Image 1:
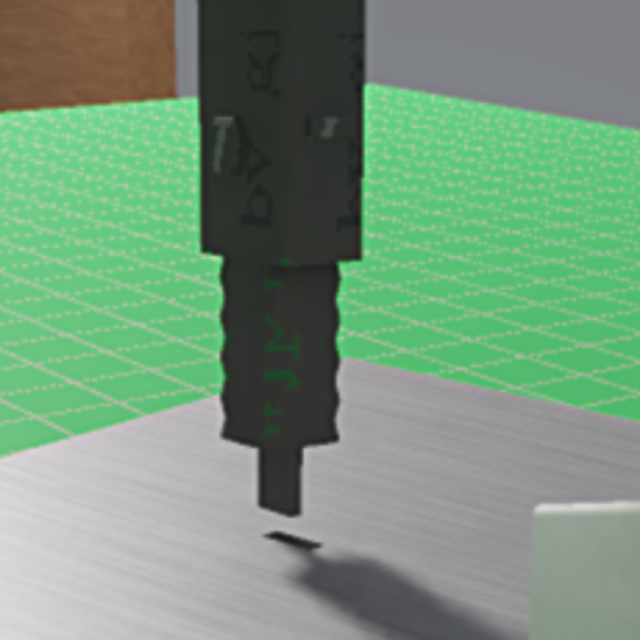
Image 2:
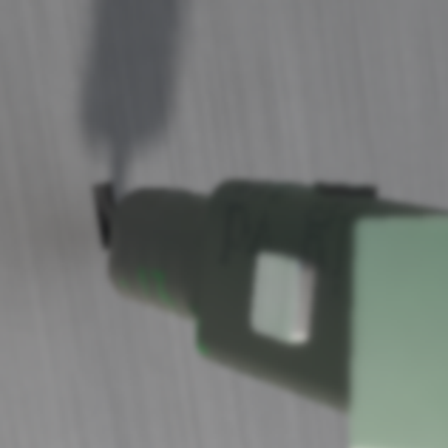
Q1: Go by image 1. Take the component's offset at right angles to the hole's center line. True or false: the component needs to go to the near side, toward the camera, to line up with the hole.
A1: True
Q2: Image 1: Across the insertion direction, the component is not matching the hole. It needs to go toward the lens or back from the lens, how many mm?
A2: Toward the lens, 1 mm.
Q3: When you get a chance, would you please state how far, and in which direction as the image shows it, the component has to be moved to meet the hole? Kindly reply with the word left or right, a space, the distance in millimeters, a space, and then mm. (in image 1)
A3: right 1 mm
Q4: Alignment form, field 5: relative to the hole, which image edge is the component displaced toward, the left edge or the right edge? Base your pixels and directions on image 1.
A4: Left edge
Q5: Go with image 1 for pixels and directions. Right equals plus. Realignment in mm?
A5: 1 mm
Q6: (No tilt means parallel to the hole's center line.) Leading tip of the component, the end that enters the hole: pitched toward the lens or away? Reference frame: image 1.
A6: Toward the lens
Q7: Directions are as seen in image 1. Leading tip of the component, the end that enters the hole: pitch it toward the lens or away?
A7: Away
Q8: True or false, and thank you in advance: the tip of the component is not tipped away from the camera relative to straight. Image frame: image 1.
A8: True
